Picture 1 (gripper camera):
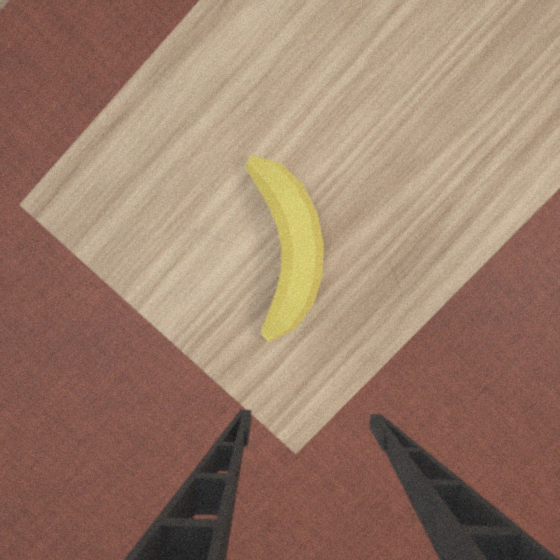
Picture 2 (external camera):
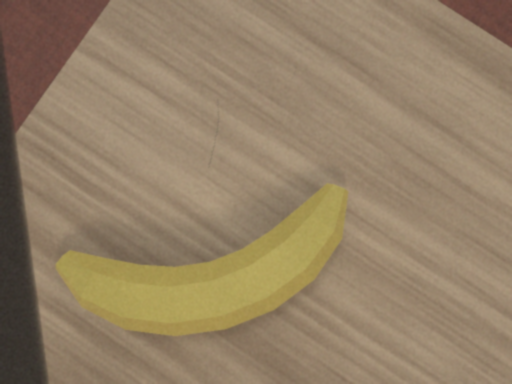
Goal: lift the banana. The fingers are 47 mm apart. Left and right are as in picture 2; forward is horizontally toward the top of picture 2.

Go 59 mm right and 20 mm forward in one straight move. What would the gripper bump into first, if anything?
Nothing
